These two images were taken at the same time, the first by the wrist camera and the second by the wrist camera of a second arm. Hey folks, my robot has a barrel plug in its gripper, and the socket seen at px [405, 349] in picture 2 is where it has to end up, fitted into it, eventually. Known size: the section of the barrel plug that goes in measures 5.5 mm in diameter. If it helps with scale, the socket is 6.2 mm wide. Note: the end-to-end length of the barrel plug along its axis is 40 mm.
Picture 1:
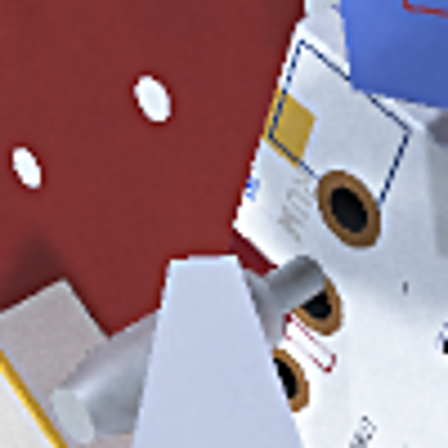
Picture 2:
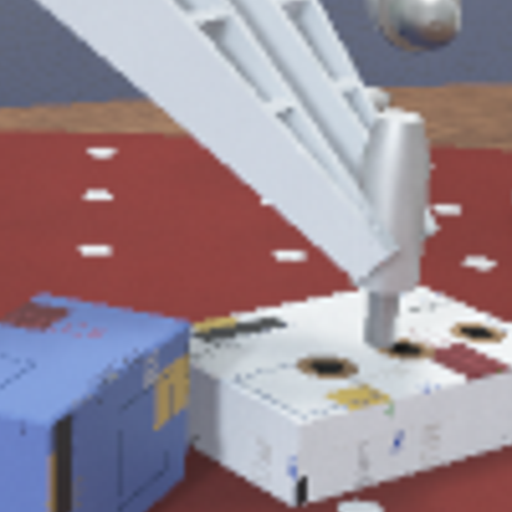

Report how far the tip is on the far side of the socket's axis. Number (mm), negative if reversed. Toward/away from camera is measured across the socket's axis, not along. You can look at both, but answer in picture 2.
-4.8
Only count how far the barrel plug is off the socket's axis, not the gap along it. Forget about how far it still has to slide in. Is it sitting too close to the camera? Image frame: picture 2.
Yes
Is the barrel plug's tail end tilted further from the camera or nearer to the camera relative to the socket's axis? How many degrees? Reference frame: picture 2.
1° nearer
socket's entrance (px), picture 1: (313, 299)
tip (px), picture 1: (312, 271)
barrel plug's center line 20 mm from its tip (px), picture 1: (198, 340)
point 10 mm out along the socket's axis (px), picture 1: (260, 333)
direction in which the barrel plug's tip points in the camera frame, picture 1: [0.74, -0.43, 0.52]
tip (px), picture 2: (378, 344)
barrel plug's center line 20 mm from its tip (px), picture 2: (389, 231)
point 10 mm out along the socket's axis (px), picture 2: (410, 294)
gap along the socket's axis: 2.1 mm
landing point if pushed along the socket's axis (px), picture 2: (377, 356)
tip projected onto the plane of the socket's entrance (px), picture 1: (324, 264)
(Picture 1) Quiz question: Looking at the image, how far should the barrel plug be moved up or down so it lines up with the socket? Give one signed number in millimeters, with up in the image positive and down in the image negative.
-3.0 mm
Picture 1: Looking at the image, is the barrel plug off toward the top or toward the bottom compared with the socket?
It's off toward the top of the image.
